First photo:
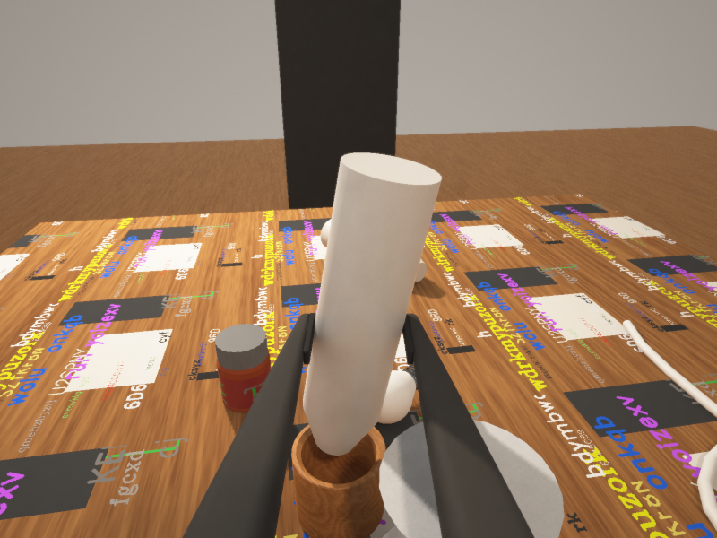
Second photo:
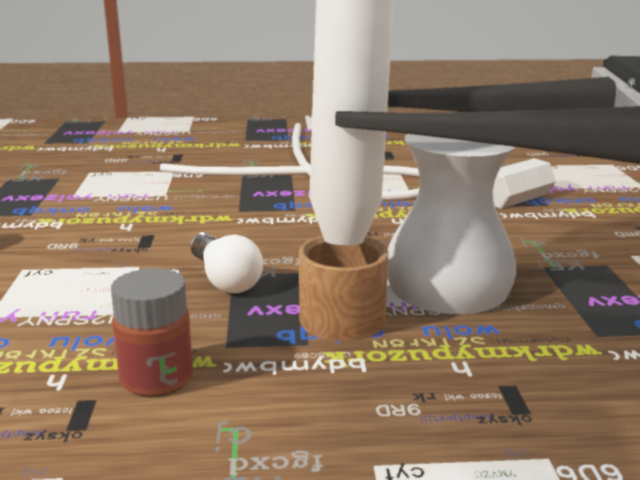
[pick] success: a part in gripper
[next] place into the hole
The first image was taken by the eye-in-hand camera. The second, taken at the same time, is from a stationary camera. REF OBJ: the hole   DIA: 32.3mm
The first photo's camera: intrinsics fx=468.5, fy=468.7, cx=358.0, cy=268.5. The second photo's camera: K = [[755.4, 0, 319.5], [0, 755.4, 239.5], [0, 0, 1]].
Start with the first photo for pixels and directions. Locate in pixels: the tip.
(334, 438)
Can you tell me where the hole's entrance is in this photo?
(338, 448)
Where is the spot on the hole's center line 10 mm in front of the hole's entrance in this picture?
(338, 430)
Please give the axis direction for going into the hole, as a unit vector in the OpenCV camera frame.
[0.00, 0.90, 0.44]
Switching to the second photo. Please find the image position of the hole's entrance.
(343, 250)
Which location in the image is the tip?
(343, 240)
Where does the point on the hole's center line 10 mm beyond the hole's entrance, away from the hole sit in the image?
(344, 229)
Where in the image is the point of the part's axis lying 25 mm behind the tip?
(346, 184)
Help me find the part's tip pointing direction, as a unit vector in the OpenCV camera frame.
[-0.04, 0.97, 0.23]
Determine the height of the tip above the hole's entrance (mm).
5.4
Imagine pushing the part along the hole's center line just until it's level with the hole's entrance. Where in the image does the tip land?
(343, 251)
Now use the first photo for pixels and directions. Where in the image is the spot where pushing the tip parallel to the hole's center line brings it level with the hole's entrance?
(335, 448)
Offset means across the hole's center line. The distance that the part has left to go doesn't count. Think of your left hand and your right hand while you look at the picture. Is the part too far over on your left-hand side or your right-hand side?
It's too far over on the left-hand side.
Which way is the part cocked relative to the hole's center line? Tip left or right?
left
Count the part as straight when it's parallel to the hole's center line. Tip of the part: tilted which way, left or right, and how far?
10° to the left
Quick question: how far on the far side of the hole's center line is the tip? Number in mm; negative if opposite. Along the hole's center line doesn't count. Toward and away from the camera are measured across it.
0.1
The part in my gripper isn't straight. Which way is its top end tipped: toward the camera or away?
Toward the camera.
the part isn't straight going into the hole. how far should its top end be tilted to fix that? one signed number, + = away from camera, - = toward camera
+2°
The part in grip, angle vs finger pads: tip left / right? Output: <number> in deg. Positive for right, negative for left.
-10
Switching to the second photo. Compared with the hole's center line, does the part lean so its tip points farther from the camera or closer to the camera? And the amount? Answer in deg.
10° closer
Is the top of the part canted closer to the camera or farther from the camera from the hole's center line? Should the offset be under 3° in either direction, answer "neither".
farther
